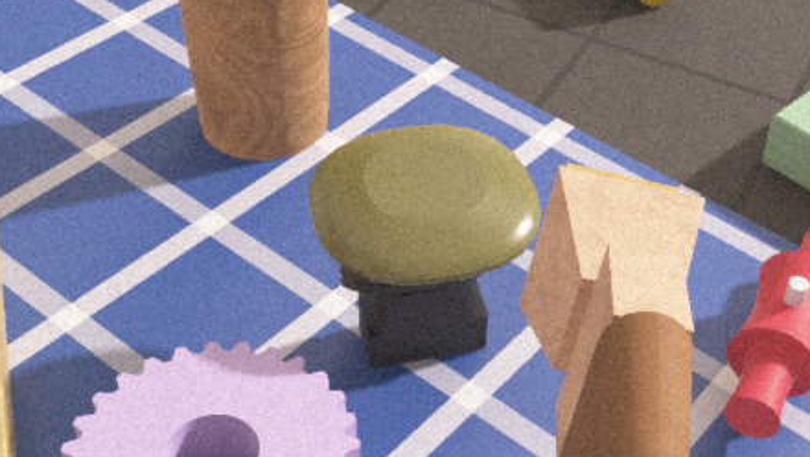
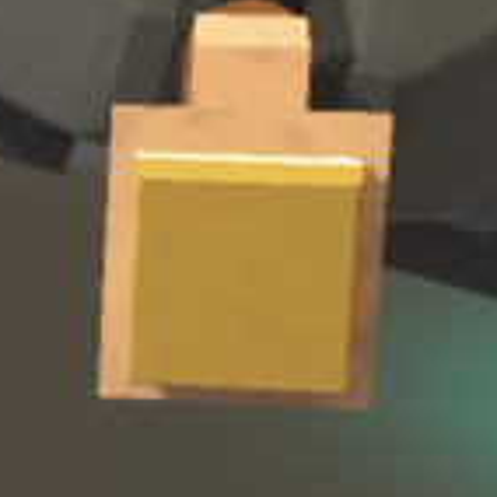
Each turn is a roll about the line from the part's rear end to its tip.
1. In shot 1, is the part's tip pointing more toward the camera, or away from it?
away
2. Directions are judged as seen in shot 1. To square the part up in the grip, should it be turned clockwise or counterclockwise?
counterclockwise
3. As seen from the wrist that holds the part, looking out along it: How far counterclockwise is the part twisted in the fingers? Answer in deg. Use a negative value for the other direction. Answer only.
-14
